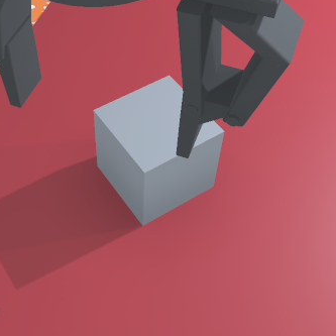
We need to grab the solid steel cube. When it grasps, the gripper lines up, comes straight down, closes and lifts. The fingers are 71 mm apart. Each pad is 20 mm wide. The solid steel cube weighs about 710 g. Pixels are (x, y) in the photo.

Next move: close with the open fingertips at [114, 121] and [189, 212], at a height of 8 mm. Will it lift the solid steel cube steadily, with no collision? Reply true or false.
true
